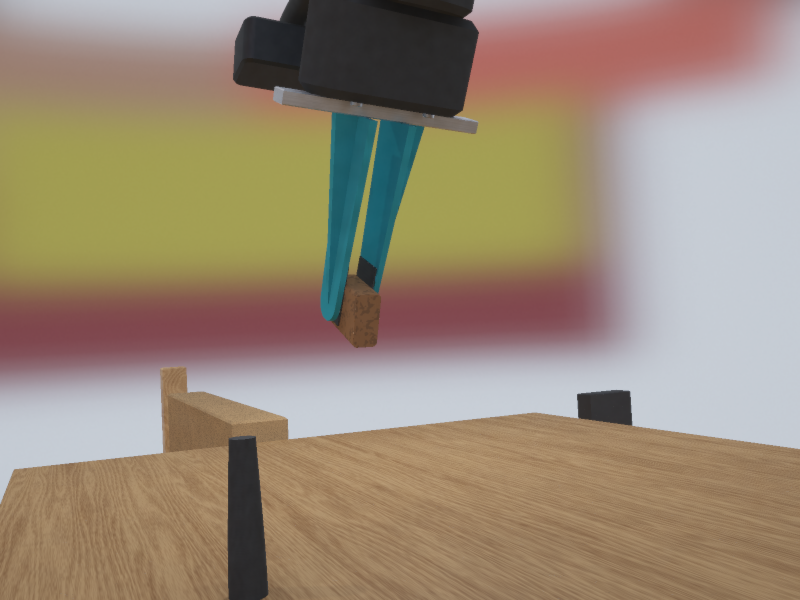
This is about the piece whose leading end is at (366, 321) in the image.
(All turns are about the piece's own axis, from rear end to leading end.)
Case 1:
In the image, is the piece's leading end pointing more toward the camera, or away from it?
Toward
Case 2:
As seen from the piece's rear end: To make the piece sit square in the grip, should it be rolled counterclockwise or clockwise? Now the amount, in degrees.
Counterclockwise, 4.4°
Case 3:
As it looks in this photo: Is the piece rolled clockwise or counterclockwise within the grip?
Counterclockwise
